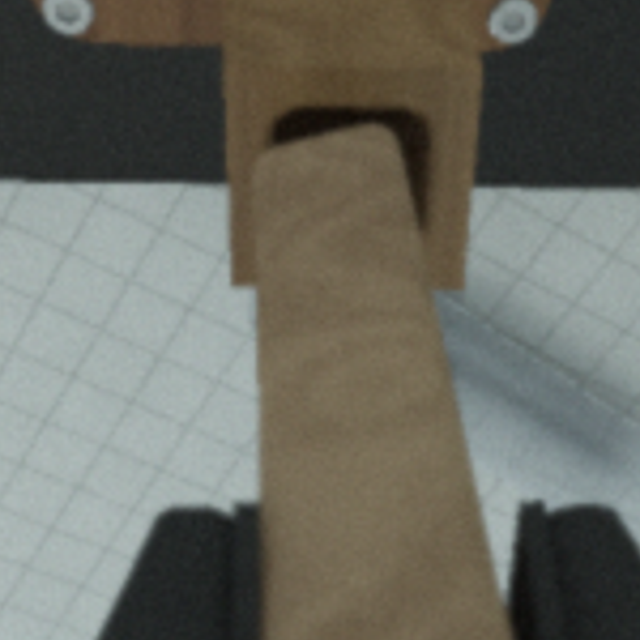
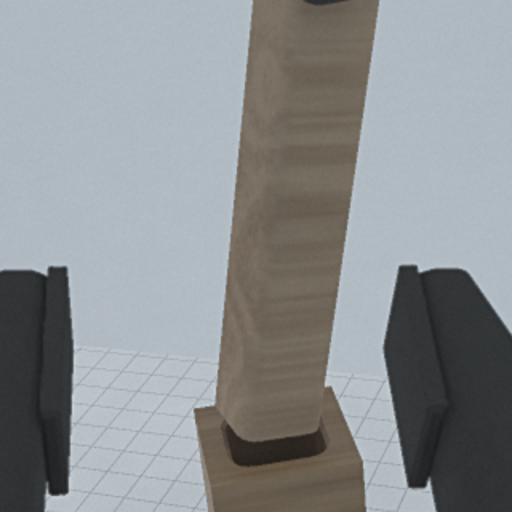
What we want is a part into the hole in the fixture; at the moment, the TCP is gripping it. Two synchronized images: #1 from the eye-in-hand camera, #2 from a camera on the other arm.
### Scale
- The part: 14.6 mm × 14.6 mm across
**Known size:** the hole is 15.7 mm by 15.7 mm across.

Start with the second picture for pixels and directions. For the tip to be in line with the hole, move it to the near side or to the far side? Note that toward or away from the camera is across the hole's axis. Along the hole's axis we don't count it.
near side

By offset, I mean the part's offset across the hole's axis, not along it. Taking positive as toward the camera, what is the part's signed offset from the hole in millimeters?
-1 mm

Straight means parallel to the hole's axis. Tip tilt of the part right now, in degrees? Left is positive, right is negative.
+11°

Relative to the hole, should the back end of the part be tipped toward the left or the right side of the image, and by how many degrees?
Toward the left side, 11 degrees

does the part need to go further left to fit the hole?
no

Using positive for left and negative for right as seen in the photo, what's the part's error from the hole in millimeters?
+1 mm

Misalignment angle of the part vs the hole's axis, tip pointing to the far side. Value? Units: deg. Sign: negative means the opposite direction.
-1

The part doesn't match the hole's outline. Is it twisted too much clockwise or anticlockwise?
anticlockwise

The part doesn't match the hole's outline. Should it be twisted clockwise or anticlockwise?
clockwise
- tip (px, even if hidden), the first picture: (337, 205)
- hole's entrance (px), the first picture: (350, 183)
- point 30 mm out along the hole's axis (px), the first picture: (365, 360)
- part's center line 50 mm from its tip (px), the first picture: (366, 433)
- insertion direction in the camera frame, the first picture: [-0.07, -0.72, 0.69]
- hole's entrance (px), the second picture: (274, 434)
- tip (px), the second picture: (266, 417)
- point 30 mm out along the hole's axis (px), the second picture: (257, 272)
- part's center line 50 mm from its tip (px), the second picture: (300, 126)
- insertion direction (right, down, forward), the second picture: [0.09, 0.85, 0.51]
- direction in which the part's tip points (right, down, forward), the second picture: [-0.10, 0.87, 0.49]
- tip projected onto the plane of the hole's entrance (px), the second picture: (267, 430)
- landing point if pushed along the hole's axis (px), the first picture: (336, 191)

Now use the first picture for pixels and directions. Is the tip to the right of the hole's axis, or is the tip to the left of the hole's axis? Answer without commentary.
left

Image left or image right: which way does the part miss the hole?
Image left
